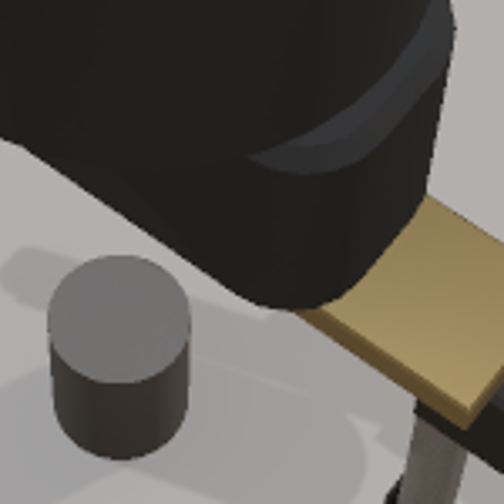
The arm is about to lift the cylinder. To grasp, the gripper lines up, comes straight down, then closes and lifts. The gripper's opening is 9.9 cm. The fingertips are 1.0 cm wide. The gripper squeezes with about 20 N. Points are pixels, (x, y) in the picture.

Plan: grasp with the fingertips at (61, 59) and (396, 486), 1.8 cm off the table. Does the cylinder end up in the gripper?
No.
